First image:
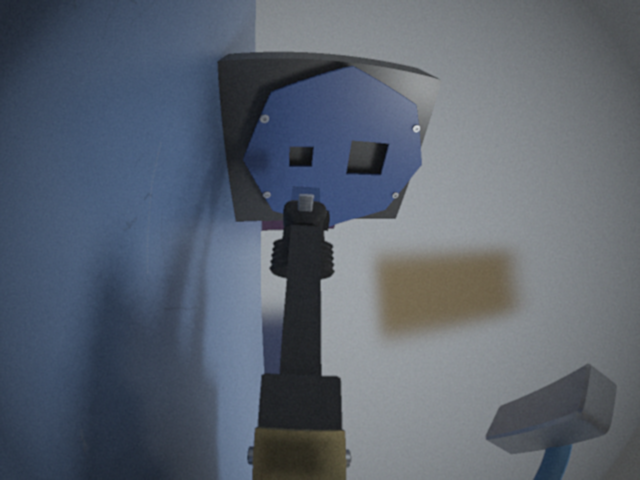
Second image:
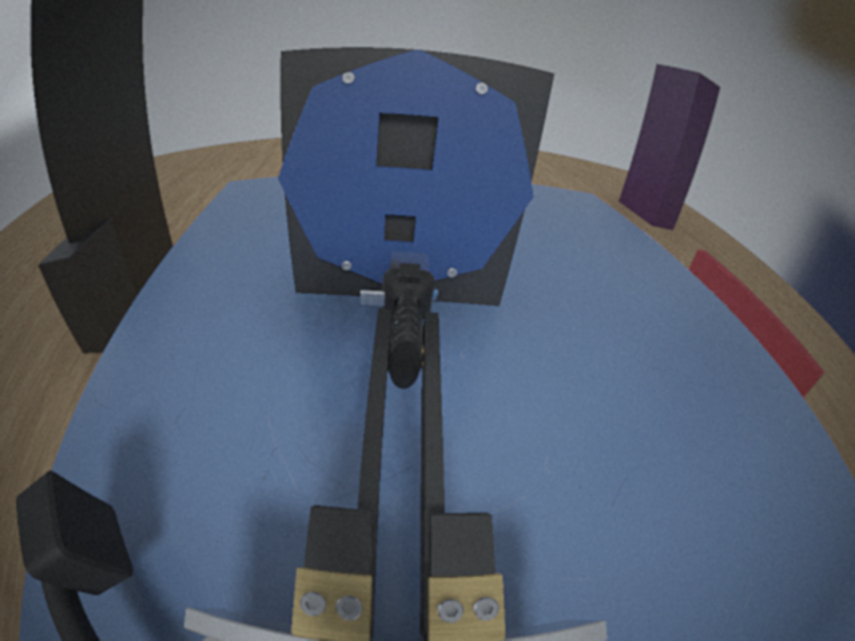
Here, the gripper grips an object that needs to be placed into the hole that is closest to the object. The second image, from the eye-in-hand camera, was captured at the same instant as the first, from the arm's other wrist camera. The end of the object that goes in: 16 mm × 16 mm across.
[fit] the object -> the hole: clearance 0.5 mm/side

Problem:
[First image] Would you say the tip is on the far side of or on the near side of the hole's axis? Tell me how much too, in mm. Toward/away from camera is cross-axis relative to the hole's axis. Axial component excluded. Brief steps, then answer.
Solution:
The first image: tip at [305, 197], hole at [301, 156]
The second image: tip at [408, 265], hole at [399, 229]
Let g be the gap along the axis, d the offset away from the first image's camera, and s the offset to the right in the first image
s ≈ -0.9 mm
In the first image it looks 24.3 mm out along the axis: 0.49 g + 0.87 d = 24.3
In the second image it looks 5.8 mm across the axis (right is positive): 0.98 d - 0.2 s = 5.8
Solving: g = 39.4 mm, d = 5.7 mm
Answer: 5.7 mm to the far side
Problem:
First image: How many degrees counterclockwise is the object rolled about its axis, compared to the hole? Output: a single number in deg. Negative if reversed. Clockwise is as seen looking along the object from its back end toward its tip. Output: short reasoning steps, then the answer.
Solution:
Across its tip, its midline runs from [292, 196] to [318, 197]
Matched to the hole, that would run from [292, 196] to [318, 197]
So it's rolled about 0°
Answer: 0
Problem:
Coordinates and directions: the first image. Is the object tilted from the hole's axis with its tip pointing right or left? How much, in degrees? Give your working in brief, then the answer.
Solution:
Tip at [305, 197]
20 mm back along its center line: [304, 219]
If it were straight, that would be at [308, 219]
The difference has a component of 4.3 px left
At about 1.83 px/mm, that's 4.3 / 1.83 = 2.3 mm
Its back end leans asin(2.3 / 20) = 7° that way, so its tip points right
Answer: 7 deg right
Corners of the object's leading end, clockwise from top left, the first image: [293, 186], [319, 187], [317, 207], [292, 206]
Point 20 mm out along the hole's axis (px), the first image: [303, 171]
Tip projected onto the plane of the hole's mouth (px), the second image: [410, 229]
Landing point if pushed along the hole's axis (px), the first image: [300, 163]
